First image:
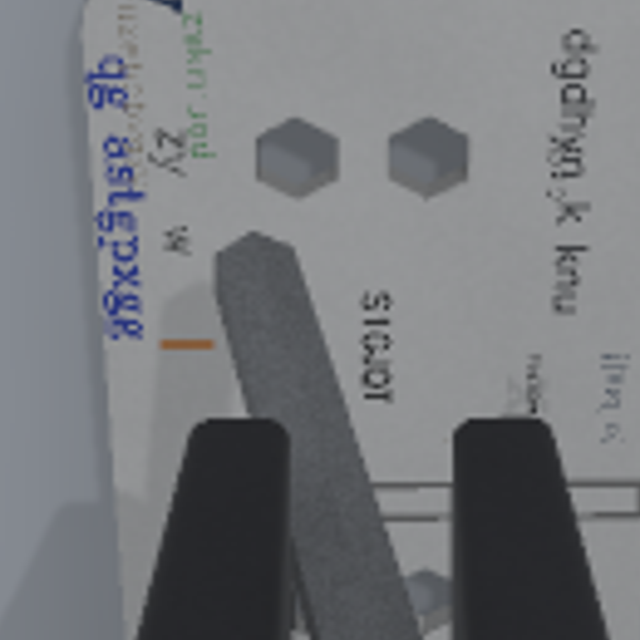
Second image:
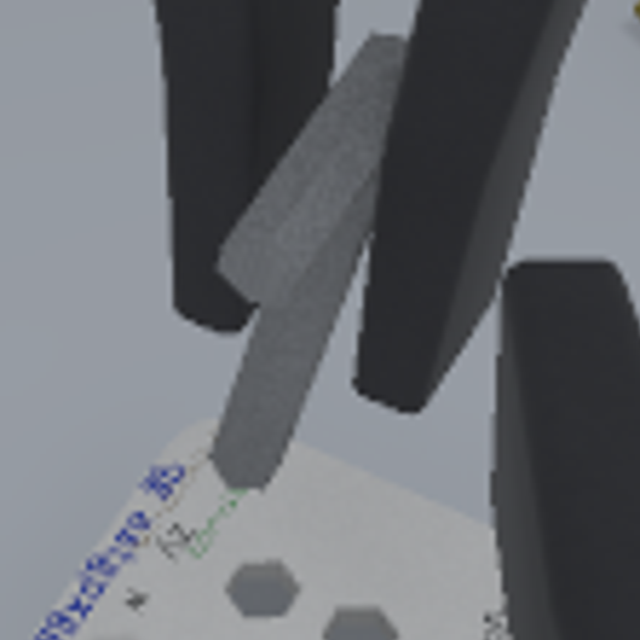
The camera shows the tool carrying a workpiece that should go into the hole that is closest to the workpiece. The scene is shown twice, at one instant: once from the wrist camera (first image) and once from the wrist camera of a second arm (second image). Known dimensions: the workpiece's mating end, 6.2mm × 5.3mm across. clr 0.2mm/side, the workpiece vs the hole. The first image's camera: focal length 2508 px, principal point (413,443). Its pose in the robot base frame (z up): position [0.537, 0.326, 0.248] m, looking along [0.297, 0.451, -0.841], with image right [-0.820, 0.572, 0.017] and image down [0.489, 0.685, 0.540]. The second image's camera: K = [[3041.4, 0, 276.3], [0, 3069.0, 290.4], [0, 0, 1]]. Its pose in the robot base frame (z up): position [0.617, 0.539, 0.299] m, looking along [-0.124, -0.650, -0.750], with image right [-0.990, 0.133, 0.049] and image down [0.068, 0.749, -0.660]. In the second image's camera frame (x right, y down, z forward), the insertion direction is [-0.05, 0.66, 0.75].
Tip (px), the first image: (253,267)
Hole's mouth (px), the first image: (296,160)
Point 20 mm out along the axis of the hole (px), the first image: (289,298)
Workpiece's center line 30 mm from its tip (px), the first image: (337,547)
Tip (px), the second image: (244,462)
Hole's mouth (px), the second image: (262,588)
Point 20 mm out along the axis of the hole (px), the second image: (273,442)
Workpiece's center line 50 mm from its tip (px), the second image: (375,104)
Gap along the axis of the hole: 15.8 mm
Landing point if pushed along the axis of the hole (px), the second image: (236,577)
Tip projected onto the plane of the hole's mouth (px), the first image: (261,160)
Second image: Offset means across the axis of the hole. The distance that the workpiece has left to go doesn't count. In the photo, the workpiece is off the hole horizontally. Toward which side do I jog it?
The right side
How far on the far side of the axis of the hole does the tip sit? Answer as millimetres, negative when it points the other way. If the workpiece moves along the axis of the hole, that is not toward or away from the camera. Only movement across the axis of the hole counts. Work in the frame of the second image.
1.0
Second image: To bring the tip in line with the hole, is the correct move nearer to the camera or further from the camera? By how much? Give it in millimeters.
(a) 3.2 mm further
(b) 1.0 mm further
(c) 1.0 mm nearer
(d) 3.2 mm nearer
c
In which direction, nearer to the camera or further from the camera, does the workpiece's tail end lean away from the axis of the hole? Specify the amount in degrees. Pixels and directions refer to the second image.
Nearer, 8 deg
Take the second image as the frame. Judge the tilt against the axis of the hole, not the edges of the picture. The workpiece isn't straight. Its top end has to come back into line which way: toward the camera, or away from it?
away
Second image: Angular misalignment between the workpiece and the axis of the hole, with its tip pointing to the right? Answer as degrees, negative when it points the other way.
-9
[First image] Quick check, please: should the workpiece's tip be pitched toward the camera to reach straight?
No
